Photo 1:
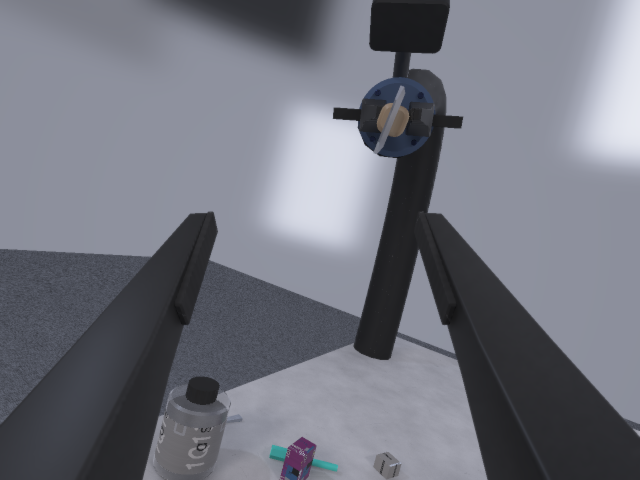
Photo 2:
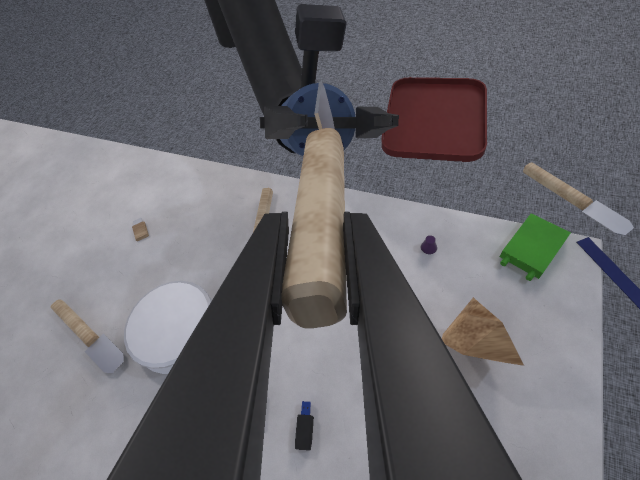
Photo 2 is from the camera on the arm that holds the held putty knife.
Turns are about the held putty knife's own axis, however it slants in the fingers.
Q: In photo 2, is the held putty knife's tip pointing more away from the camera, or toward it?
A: Away
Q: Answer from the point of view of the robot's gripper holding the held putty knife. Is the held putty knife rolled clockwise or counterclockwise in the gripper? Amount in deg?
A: 16 degrees counterclockwise
